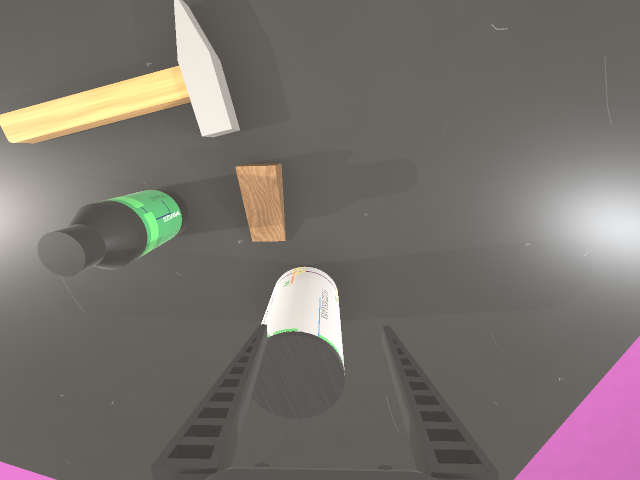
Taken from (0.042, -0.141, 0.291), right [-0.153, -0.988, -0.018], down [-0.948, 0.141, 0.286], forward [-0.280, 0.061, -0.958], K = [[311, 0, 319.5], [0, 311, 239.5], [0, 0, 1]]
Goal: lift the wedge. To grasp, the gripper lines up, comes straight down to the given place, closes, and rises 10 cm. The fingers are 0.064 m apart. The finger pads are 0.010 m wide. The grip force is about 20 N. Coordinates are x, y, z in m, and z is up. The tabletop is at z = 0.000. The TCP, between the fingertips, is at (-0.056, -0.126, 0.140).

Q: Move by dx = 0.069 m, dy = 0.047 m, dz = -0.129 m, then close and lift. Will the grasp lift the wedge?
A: Yes.

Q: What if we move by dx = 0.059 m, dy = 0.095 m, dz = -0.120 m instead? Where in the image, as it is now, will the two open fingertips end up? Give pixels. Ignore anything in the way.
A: (173, 211) and (245, 211)

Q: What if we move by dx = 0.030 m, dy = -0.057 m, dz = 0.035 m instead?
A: (371, 300) and (527, 302)

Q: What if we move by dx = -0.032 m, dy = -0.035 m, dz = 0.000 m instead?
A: (336, 371) and (447, 373)

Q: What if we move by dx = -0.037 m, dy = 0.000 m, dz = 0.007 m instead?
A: (278, 395) and (390, 396)
